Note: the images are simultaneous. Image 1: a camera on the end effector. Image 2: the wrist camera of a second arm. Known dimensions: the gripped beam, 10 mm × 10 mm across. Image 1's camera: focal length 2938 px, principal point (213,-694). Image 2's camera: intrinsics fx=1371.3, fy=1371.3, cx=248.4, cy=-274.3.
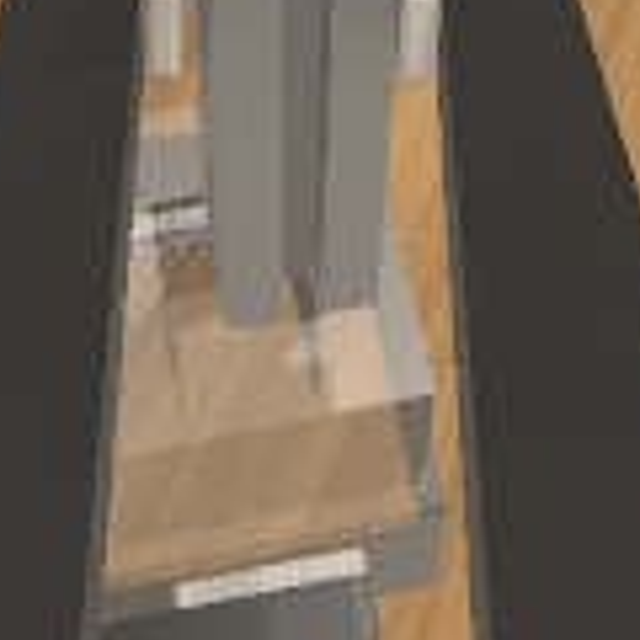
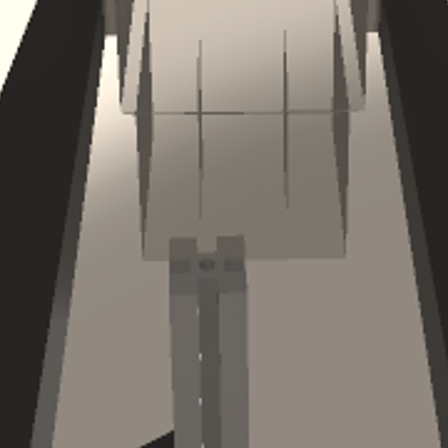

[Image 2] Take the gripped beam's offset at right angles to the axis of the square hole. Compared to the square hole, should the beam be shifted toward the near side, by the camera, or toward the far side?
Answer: Toward the near side, 2.9 mm.
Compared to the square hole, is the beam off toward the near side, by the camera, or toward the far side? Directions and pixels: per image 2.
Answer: Toward the far side, 2.9 mm.
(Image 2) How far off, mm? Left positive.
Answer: 4.8 mm
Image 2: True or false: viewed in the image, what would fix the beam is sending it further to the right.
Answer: True
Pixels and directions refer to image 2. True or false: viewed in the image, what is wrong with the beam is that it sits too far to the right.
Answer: False
